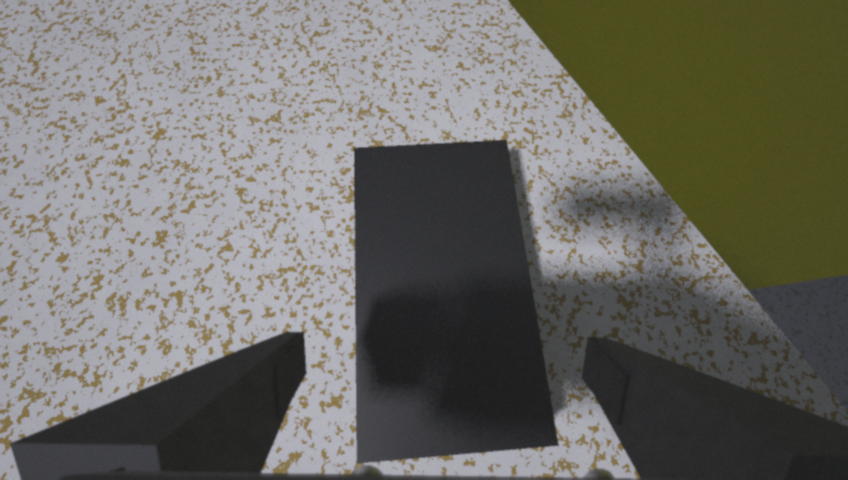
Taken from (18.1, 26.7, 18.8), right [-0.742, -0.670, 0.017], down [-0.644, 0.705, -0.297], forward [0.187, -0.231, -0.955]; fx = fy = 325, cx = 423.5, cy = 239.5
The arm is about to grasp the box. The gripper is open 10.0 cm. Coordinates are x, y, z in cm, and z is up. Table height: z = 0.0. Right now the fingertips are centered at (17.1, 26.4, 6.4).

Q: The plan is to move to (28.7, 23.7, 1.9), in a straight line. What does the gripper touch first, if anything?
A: The box

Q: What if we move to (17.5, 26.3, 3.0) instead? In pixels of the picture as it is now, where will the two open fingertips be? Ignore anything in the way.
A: (327, 341) and (542, 345)
